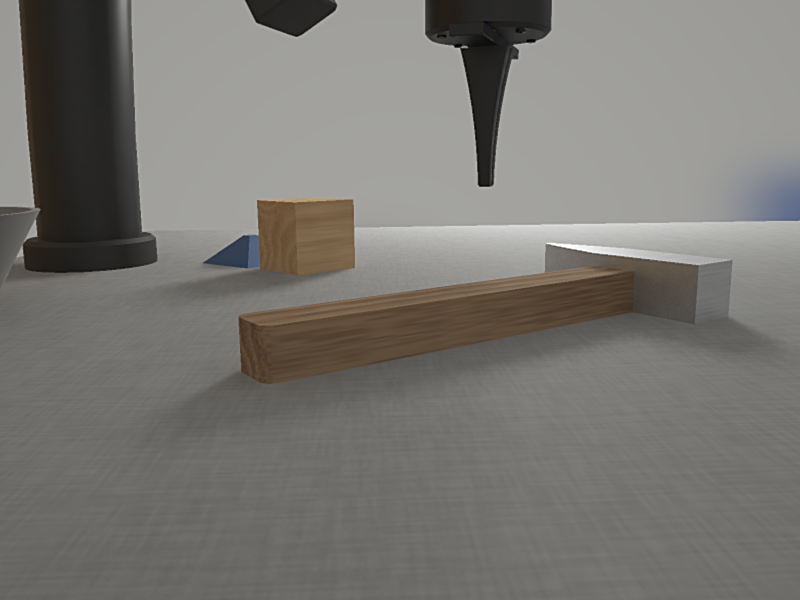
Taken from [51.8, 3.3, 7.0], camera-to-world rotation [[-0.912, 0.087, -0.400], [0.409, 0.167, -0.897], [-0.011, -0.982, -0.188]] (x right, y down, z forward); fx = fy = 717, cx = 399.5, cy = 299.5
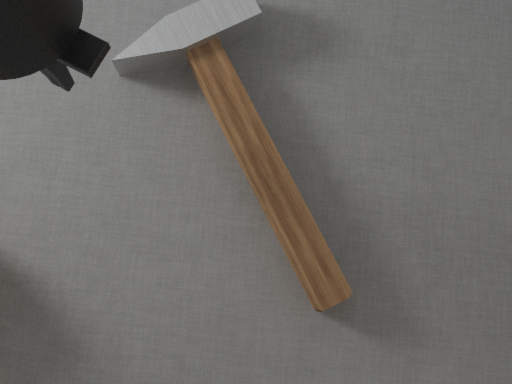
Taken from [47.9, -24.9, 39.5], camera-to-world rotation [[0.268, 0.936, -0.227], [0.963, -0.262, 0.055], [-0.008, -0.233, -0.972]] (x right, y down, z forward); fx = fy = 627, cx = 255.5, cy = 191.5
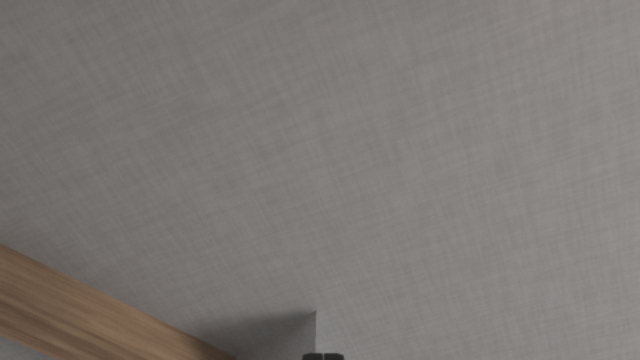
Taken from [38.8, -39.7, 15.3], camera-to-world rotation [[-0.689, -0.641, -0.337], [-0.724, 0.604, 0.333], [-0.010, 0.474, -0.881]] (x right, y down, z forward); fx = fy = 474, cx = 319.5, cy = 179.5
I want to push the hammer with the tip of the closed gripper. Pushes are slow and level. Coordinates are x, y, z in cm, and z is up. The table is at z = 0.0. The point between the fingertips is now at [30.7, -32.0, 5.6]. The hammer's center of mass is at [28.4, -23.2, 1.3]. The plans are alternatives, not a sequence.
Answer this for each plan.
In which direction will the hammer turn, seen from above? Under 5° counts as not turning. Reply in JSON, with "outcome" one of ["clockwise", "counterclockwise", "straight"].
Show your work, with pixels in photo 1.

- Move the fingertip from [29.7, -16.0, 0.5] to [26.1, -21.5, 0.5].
Center of mass: [620, 283]
Path: [723, 333] to [684, 300]
Looking along the push, its line passes 2.9 cm right of the center of mass.
Pushing on the right turns it counterclockwise.
Answer: {"outcome": "counterclockwise"}

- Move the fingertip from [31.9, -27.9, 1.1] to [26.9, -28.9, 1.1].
Center of mass: [620, 283]
Path: [505, 277] to [573, 268]
Looking along the push, its line passes 5.2 cm left of the center of mass.
Pushing on the left turns it clockwise.
Answer: {"outcome": "clockwise"}

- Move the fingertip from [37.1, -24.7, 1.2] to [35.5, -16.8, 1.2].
Center of mass: [620, 283]
Path: [446, 294] to [588, 327]
Looking along the push, its line passes 8.2 cm right of the center of mass.
Pushing on the right turns it counterclockwise.
Answer: {"outcome": "counterclockwise"}

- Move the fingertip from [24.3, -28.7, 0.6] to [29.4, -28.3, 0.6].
Center of mass: [620, 283]
Path: [611, 275] to [540, 282]
Looking along the push, its line passes 5.2 cm right of the center of mass.
Pushing on the right turns it counterclockwise.
Answer: {"outcome": "counterclockwise"}

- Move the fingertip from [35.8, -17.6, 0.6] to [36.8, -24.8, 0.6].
Center of mass: [620, 283]
Path: [566, 340] to [450, 307]
Looking along the push, its line passes 8.1 cm left of the center of mass.
Pushing on the left turns it clockwise.
Answer: {"outcome": "clockwise"}
